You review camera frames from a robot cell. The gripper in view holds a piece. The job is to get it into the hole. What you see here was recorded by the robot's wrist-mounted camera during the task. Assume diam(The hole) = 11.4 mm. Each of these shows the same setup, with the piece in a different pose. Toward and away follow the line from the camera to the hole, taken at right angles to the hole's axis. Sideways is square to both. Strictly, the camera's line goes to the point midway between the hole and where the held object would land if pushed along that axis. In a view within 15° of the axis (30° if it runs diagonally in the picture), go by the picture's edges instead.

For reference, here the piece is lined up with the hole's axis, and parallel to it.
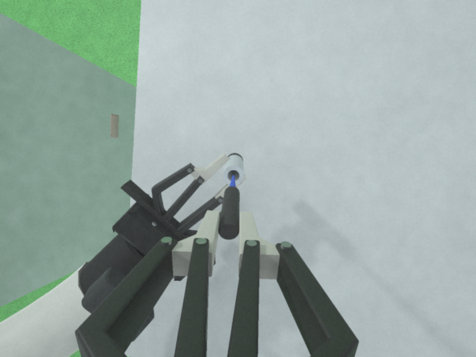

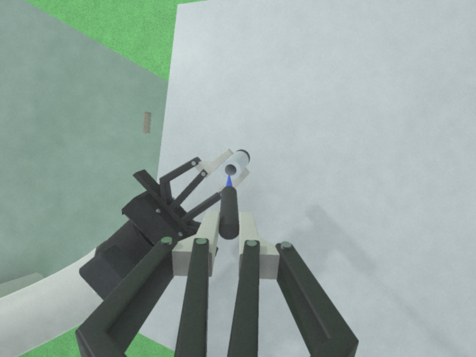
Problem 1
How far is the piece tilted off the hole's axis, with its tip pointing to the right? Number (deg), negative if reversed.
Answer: -14

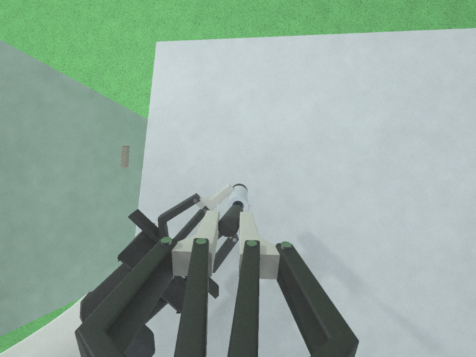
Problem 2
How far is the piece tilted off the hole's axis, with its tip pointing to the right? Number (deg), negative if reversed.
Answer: 3

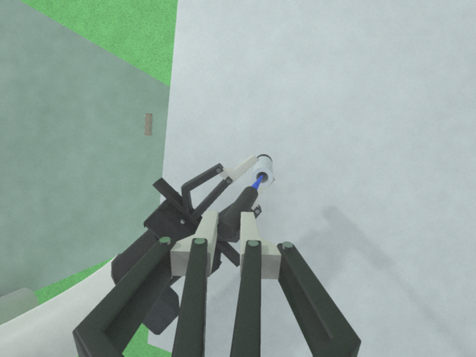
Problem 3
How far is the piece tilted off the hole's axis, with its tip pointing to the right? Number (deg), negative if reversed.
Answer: 10

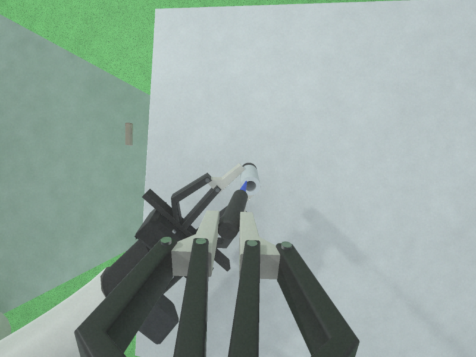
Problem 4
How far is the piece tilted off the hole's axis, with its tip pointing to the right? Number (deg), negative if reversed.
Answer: 7

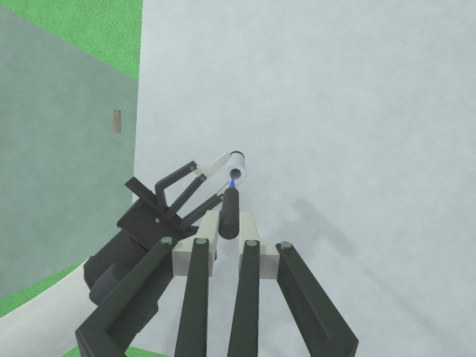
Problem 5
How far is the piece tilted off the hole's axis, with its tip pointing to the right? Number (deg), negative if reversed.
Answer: 0

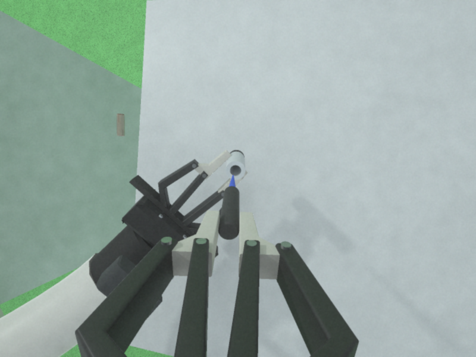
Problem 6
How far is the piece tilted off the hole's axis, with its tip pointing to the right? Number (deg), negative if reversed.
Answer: 0

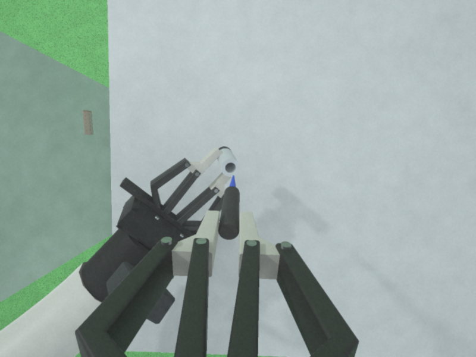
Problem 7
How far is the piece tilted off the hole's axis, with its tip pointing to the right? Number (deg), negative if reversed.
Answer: 9
